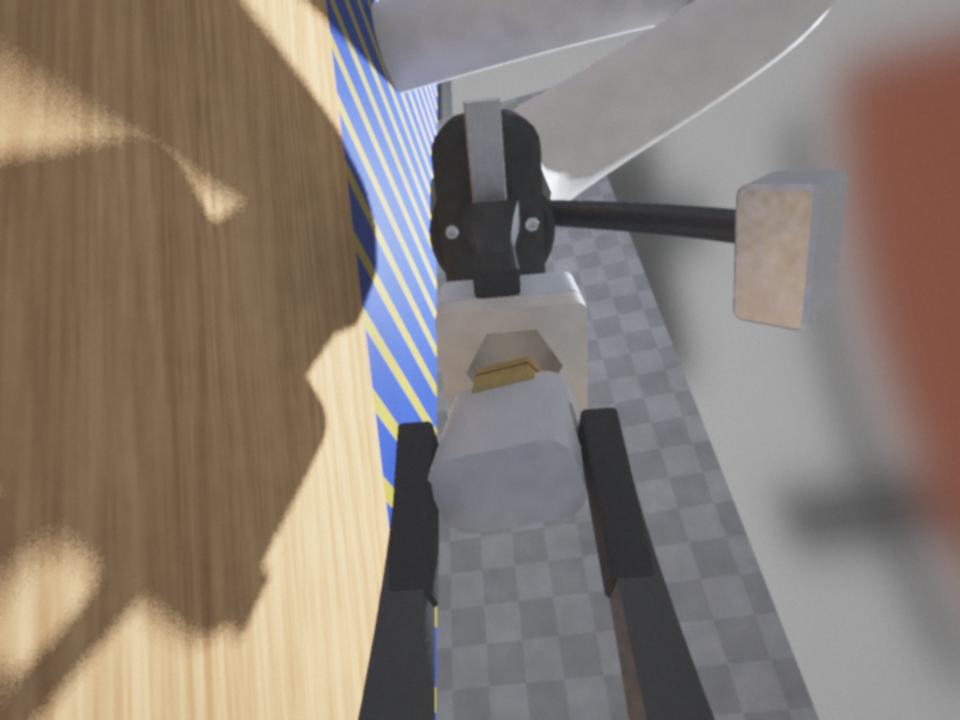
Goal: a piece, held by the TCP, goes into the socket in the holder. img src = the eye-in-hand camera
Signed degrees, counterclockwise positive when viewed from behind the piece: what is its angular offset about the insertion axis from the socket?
+13
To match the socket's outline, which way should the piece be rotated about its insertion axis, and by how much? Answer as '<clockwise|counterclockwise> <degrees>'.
clockwise 13
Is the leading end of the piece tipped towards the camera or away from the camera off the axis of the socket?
Away
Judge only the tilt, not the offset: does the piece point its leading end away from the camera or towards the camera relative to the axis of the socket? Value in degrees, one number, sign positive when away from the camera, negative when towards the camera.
5
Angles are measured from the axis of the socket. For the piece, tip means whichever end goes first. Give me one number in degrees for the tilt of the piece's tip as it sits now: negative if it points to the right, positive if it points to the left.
-6°
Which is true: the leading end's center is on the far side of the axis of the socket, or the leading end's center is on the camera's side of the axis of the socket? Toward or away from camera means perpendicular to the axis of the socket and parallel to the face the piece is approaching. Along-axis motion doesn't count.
Far side
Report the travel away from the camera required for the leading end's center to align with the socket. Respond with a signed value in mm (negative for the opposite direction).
-3
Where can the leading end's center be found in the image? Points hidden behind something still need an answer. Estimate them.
[515, 399]
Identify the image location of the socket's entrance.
[514, 369]
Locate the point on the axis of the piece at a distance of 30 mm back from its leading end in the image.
[507, 475]
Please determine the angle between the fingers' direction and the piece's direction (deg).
30°
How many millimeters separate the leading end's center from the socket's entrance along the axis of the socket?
9 mm
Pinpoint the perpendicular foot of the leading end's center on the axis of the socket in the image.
[516, 388]
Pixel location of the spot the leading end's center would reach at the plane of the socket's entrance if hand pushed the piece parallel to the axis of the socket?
[513, 380]
